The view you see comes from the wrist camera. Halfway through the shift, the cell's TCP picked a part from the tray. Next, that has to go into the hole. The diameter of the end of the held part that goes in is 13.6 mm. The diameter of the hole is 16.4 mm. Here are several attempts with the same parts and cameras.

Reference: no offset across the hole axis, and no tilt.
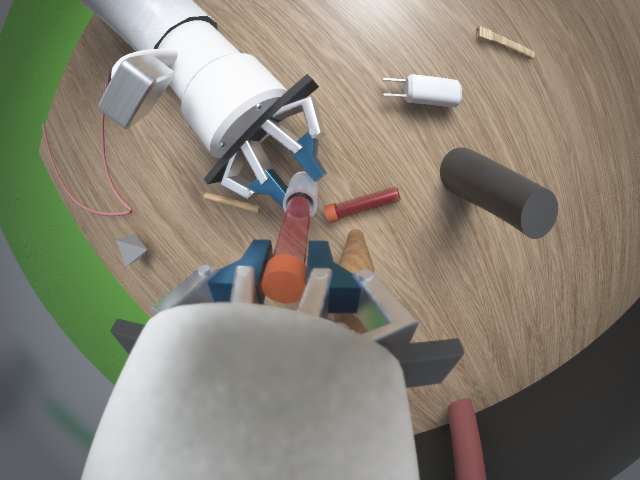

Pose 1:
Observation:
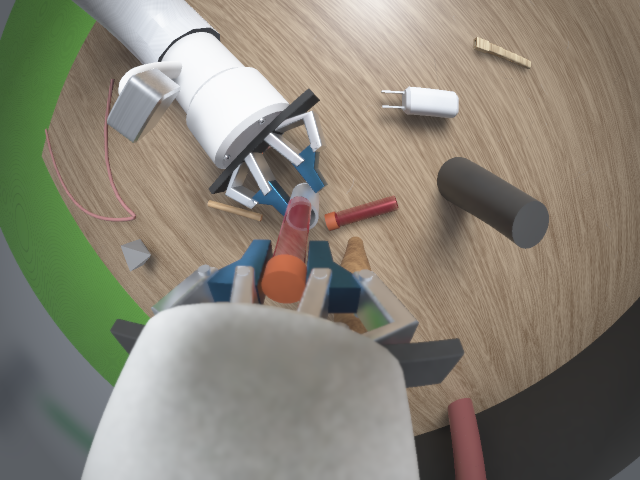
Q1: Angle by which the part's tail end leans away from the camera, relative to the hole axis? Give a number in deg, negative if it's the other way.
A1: 1
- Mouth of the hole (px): [301, 216]
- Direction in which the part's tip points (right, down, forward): [0.02, -0.55, 0.83]

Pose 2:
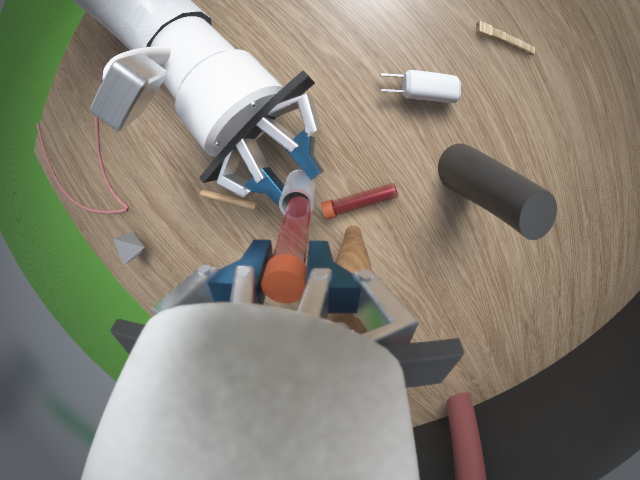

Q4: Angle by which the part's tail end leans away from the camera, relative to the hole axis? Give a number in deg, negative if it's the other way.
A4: -2
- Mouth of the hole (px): [296, 204]
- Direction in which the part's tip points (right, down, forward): [0.02, -0.55, 0.83]

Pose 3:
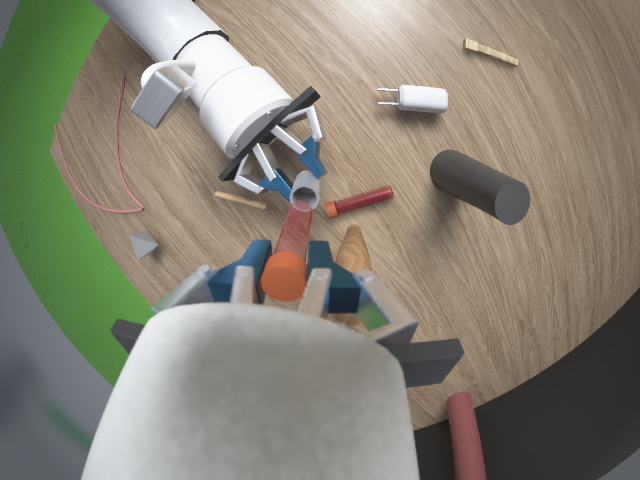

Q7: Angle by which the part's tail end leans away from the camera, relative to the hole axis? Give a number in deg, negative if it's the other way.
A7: -2
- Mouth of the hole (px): [304, 198]
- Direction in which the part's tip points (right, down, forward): [0.03, -0.50, 0.87]
